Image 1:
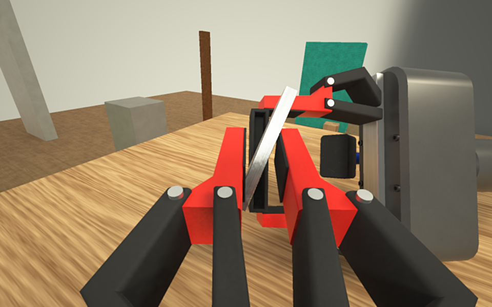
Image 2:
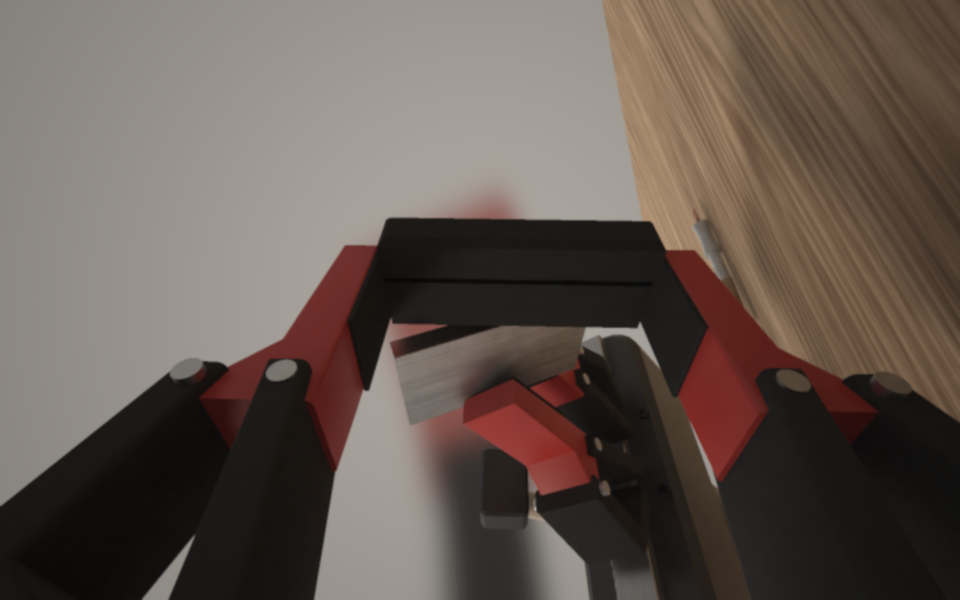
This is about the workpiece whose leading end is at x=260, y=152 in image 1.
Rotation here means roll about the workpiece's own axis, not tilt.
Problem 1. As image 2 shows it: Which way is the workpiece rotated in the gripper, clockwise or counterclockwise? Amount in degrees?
23° counterclockwise
